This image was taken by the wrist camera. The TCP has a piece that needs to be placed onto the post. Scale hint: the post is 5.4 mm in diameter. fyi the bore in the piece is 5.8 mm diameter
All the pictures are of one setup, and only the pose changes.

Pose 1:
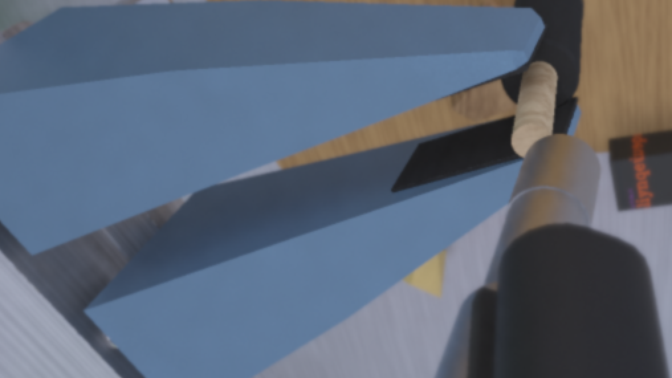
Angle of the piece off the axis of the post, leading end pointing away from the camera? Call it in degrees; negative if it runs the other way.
2

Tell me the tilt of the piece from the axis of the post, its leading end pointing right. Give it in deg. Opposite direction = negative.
5

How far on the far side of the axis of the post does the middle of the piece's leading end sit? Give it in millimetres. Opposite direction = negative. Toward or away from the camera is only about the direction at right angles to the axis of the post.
2

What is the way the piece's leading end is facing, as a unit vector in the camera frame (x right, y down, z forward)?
[0.18, -0.58, 0.80]

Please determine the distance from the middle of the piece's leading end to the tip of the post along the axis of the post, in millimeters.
3

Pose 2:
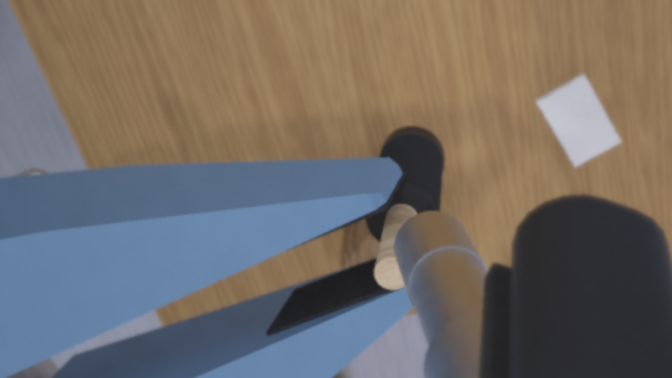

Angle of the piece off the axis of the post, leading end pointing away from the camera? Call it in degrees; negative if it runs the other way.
6

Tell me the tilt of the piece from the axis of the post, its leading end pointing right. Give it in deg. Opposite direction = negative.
-11

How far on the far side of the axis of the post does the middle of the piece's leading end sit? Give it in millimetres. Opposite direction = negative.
-6

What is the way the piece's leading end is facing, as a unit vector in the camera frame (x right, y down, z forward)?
[-0.24, -0.38, 0.89]

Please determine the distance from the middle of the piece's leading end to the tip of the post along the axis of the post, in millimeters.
2

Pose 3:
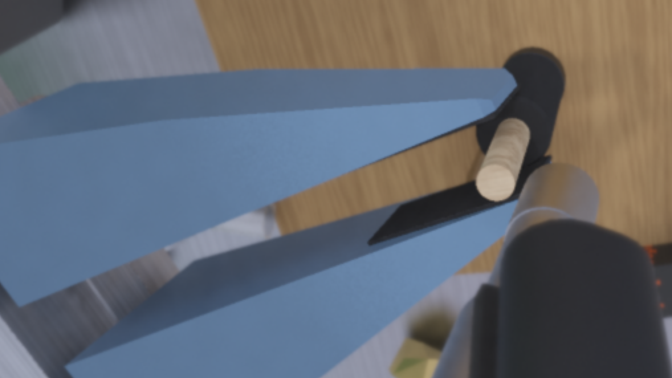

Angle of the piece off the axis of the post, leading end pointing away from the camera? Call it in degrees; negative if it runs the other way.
-2

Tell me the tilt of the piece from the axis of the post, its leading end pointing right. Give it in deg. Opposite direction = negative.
3

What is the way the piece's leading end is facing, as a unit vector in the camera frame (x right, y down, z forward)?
[0.19, -0.50, 0.85]

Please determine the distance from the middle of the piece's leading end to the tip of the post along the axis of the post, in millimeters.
1
